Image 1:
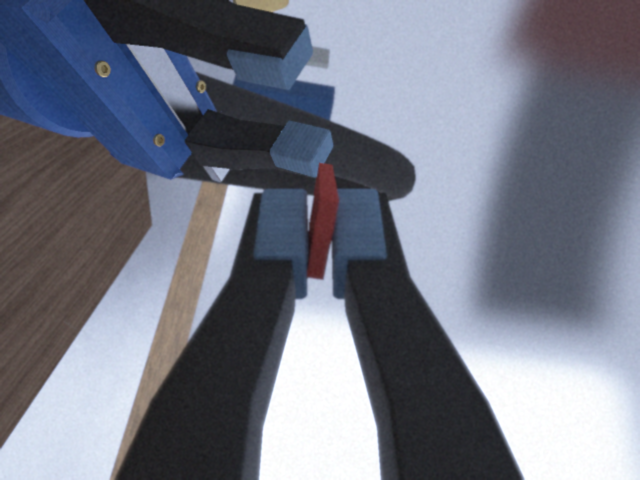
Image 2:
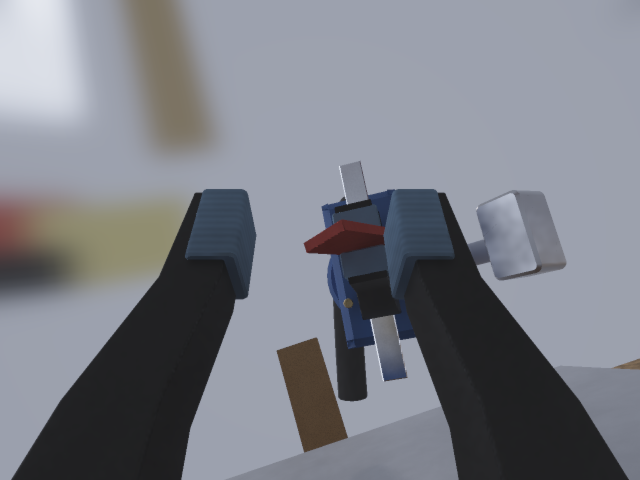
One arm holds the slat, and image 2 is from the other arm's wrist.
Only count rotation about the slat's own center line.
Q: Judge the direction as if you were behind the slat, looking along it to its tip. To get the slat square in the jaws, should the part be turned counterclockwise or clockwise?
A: Counterclockwise
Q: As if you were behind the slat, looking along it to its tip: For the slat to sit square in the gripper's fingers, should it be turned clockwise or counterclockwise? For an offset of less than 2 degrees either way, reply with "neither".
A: Counterclockwise
